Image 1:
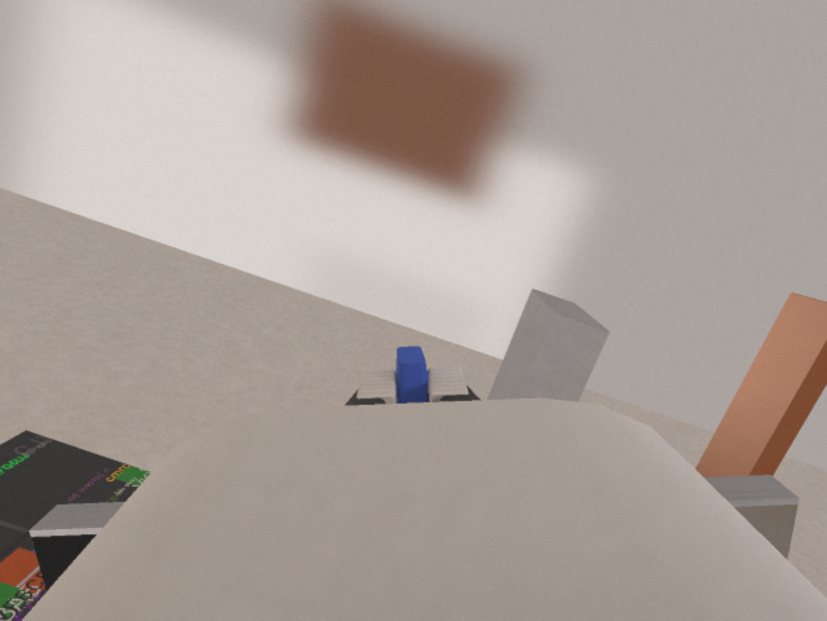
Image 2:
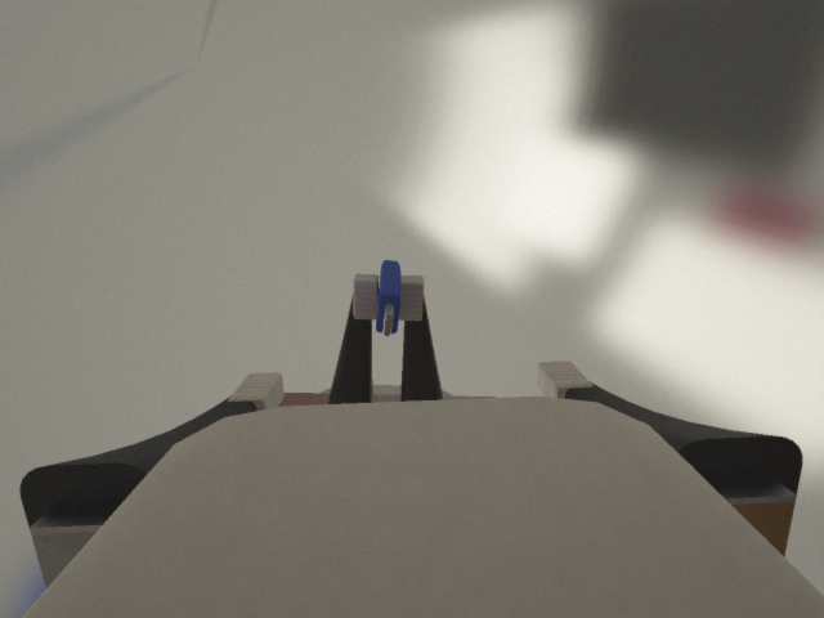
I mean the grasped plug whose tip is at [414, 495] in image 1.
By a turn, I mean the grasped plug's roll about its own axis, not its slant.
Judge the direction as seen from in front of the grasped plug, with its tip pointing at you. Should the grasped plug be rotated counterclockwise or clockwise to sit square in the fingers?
counterclockwise
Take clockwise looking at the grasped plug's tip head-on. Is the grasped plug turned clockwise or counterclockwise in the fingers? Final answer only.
clockwise
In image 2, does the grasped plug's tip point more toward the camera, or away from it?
toward
